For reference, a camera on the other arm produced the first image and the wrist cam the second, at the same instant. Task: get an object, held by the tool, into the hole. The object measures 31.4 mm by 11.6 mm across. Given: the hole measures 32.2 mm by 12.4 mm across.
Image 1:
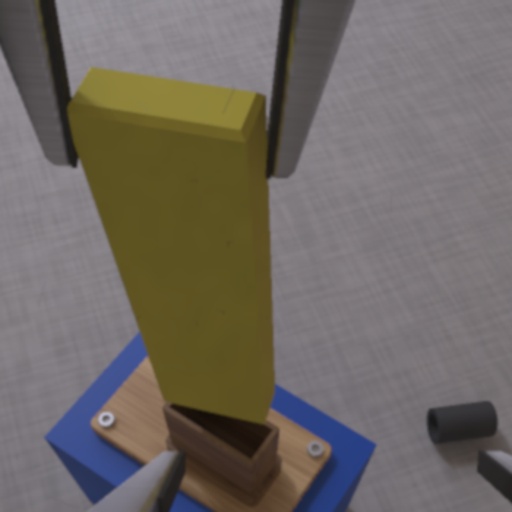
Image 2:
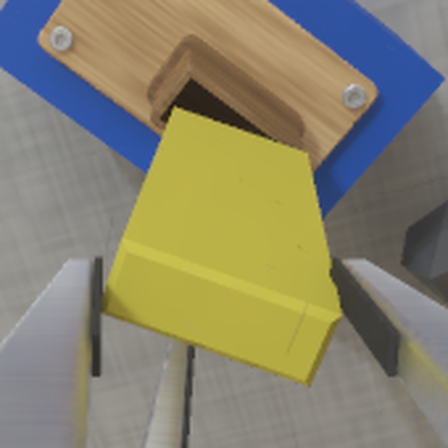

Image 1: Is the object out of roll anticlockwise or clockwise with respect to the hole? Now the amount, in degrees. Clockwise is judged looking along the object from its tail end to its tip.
anticlockwise, 18.3 deg
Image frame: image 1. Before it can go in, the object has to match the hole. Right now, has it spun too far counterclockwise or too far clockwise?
counterclockwise
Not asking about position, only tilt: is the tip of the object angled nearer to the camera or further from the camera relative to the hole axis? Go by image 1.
nearer
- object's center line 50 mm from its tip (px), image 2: (226, 216)
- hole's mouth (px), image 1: (220, 418)
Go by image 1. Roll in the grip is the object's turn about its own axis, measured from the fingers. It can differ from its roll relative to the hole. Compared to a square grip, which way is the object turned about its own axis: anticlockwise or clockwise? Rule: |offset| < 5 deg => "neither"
clockwise
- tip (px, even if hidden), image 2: (231, 152)
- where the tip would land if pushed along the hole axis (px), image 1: (221, 417)
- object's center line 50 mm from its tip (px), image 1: (199, 288)
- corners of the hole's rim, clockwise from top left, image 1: (191, 379), (273, 429), (251, 459), (168, 407)
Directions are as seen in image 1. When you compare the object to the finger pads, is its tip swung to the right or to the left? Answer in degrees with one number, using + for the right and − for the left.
+7.7
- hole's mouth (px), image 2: (228, 138)
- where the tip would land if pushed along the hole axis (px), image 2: (230, 137)
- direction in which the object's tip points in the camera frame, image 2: [0.13, -0.32, 0.94]
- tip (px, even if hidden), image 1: (219, 398)
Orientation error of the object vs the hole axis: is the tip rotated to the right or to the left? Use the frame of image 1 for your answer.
right
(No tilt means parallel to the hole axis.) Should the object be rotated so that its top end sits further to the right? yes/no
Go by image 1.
yes
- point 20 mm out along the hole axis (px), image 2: (231, 162)
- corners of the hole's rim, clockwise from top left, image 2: (190, 77), (298, 157), (265, 197), (158, 118)
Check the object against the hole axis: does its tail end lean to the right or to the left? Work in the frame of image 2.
left
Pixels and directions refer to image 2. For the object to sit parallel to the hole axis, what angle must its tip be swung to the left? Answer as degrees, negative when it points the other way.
+2.7
